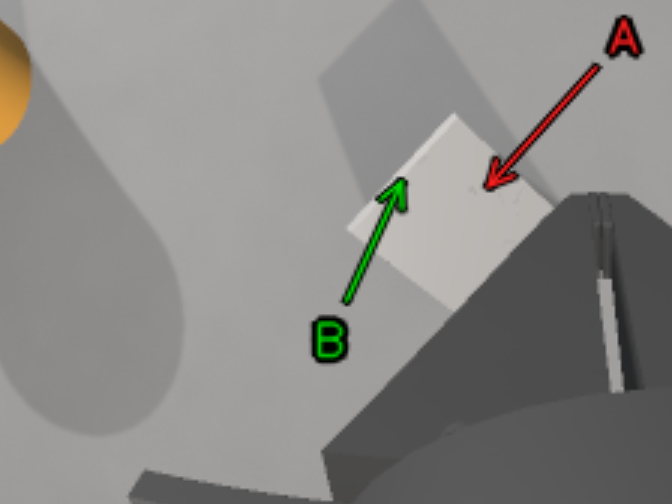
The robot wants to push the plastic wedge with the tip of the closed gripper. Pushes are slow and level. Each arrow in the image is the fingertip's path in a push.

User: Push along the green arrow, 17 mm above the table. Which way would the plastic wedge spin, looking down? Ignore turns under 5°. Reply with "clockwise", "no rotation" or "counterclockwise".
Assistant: clockwise
